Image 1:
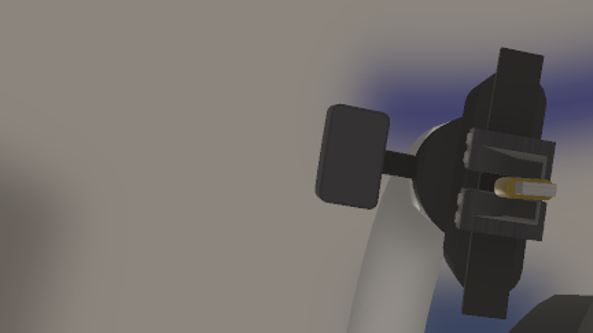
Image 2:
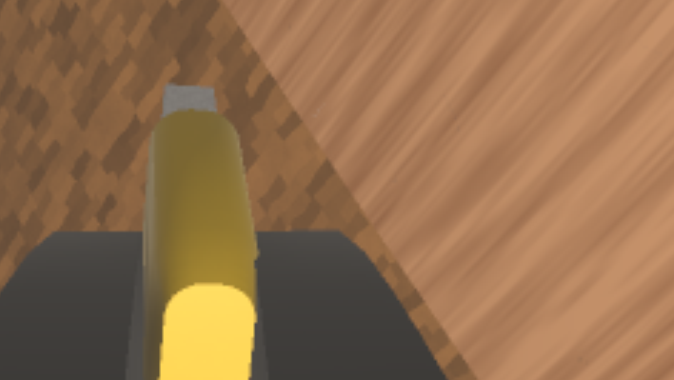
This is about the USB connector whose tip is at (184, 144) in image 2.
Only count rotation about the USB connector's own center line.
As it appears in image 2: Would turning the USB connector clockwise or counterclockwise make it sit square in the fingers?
Counterclockwise
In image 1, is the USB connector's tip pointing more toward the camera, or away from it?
Toward
